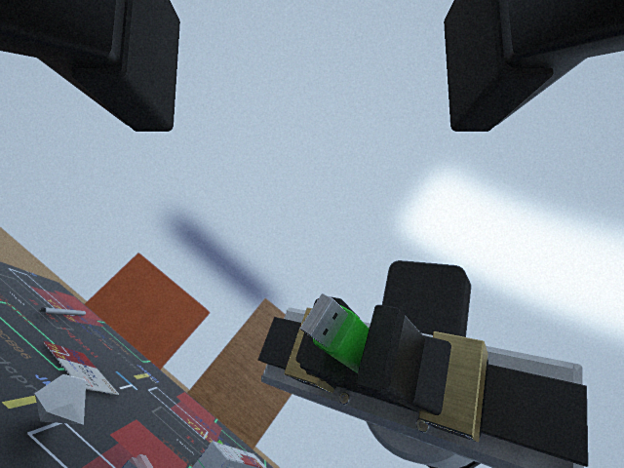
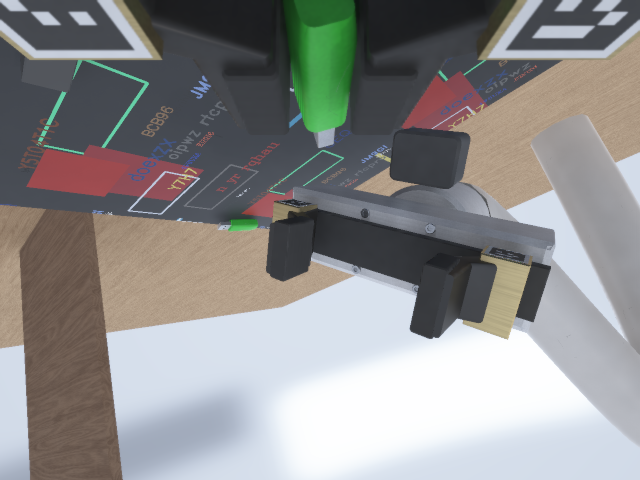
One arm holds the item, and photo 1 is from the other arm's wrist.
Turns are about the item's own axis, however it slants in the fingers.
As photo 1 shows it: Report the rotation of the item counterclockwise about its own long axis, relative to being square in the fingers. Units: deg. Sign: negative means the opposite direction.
-17
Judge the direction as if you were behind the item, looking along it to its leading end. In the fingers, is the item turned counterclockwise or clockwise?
counterclockwise
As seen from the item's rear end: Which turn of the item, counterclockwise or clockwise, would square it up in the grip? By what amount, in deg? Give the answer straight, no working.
17° clockwise
